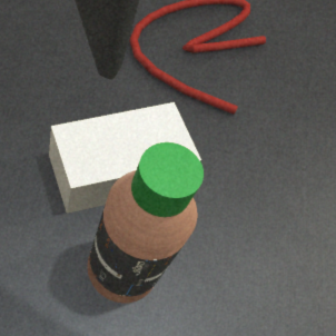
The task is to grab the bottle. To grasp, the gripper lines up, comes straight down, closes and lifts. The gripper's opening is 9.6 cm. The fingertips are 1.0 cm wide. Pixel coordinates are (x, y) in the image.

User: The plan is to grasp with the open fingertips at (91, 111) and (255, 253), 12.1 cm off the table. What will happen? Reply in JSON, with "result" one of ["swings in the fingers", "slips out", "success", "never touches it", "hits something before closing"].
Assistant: {"result": "success"}
